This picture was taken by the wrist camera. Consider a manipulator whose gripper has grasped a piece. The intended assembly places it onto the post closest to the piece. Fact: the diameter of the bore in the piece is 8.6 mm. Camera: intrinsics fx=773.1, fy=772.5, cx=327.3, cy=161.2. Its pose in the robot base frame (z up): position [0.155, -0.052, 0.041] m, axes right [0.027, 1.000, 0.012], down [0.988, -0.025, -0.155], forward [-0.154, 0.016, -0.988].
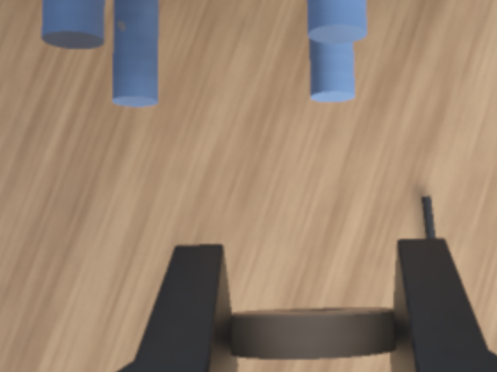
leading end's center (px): (312, 310)
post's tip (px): (337, 34)
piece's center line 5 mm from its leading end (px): (313, 350)
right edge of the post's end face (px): (367, 33)
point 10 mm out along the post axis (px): (339, 106)
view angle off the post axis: 72°
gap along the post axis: 3.67 cm
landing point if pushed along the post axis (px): (305, 35)
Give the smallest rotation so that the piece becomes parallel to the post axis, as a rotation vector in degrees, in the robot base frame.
[0, 0, 0]
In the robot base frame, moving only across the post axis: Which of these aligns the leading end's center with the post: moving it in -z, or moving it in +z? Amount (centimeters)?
-z, 0.01 cm
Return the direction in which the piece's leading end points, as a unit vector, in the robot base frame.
[-1.00, 0.00, 0.00]
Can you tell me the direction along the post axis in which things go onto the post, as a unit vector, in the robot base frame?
[-1.00, 0.00, 0.00]
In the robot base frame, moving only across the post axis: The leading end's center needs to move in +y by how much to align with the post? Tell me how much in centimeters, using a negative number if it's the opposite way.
0.43
